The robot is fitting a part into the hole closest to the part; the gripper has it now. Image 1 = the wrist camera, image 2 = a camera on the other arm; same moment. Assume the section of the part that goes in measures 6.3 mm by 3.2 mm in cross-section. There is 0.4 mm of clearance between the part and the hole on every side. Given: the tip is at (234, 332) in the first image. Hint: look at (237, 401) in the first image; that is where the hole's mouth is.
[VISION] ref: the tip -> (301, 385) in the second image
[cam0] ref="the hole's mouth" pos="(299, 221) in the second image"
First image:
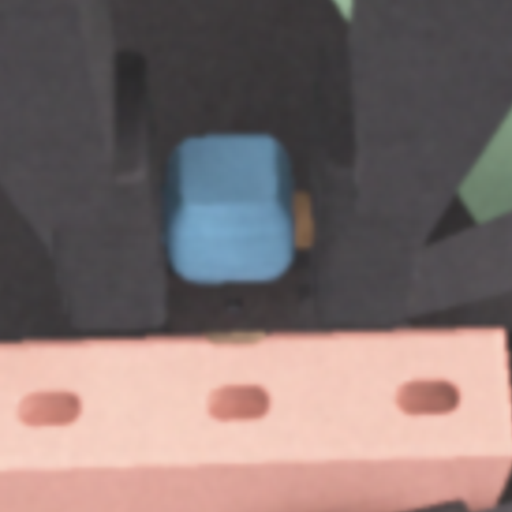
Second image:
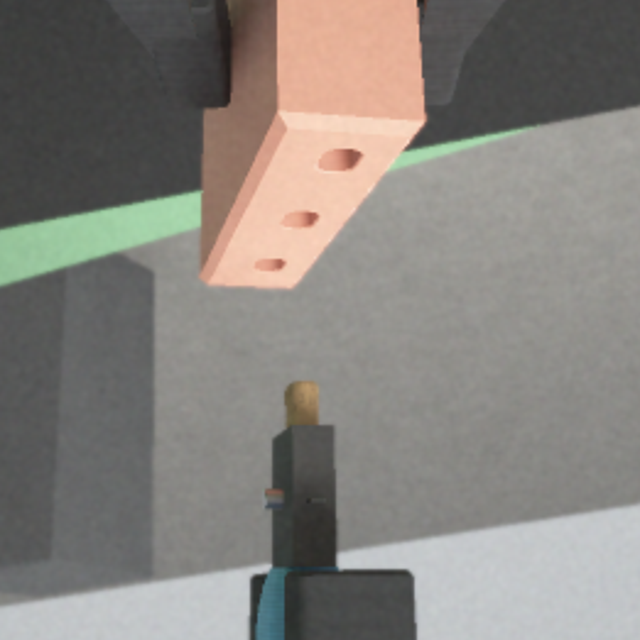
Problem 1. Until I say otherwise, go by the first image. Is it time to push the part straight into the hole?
Yes. It's lined up and straight, so guide it straight in.
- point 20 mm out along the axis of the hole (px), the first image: (234, 330)
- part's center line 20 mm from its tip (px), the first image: (231, 243)
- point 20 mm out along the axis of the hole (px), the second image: (301, 388)
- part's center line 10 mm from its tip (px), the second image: (302, 478)
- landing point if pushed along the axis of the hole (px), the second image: (299, 221)
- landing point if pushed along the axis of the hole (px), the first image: (237, 401)
